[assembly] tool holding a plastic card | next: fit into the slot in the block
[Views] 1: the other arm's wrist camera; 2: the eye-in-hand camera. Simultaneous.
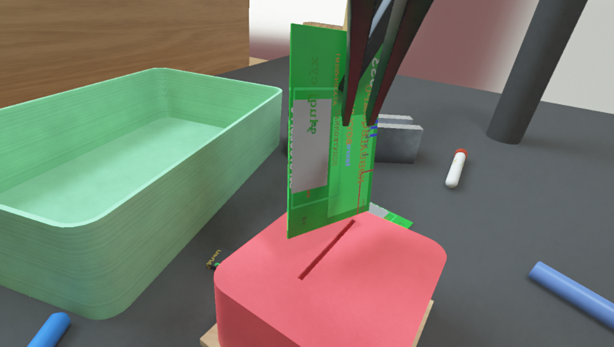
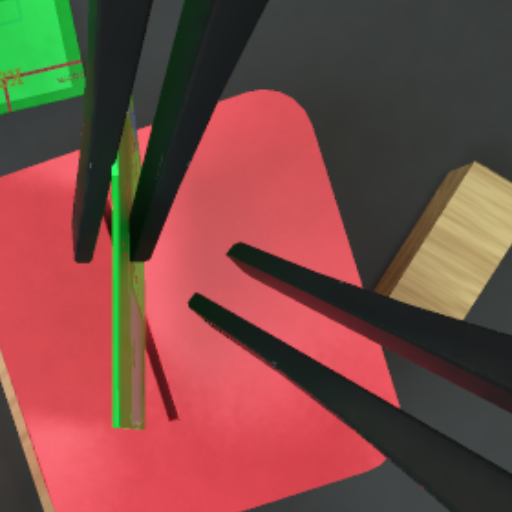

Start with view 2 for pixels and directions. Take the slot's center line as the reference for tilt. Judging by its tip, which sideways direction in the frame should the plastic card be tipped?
Left

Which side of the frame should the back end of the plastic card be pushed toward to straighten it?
Right

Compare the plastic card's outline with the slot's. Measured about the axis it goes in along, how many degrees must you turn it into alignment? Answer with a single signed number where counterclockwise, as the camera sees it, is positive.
+18 degrees

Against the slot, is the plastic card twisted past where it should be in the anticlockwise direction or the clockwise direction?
clockwise

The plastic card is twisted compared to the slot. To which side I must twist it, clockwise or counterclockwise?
Counterclockwise

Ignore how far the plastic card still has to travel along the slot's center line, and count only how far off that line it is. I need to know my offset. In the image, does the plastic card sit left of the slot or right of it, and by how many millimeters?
Left of it, 1 mm

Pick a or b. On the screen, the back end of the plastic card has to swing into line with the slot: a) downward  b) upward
a

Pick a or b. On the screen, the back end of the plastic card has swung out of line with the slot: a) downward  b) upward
b
